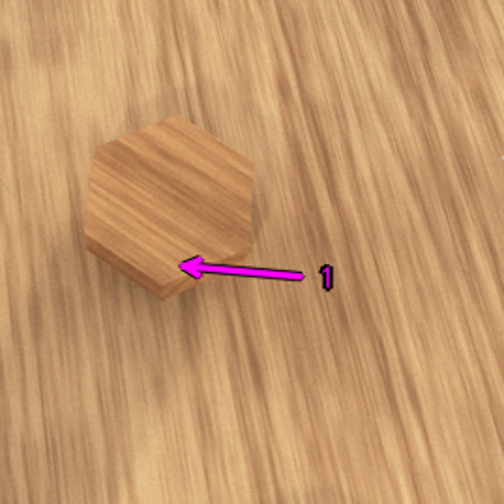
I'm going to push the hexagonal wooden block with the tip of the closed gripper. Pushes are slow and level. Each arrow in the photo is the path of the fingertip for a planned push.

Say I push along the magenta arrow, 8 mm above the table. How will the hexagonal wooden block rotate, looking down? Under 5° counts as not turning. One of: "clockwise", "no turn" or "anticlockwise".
clockwise
